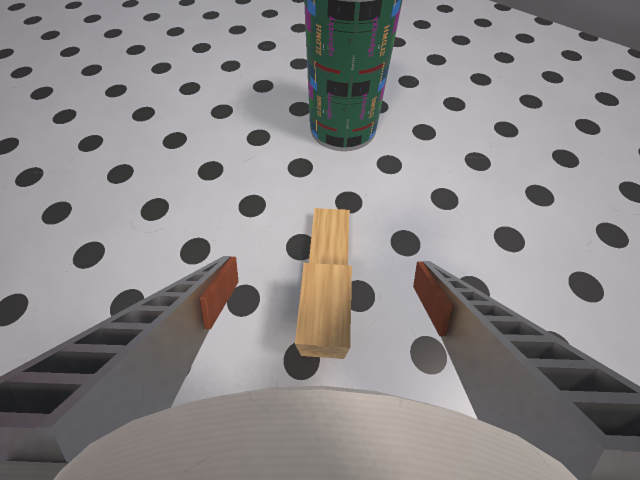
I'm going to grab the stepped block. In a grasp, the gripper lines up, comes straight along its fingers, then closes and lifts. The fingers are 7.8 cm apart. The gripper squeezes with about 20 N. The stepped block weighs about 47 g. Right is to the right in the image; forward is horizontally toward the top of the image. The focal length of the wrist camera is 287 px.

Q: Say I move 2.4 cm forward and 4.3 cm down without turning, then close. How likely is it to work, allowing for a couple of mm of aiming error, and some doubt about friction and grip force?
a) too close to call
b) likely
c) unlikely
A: b
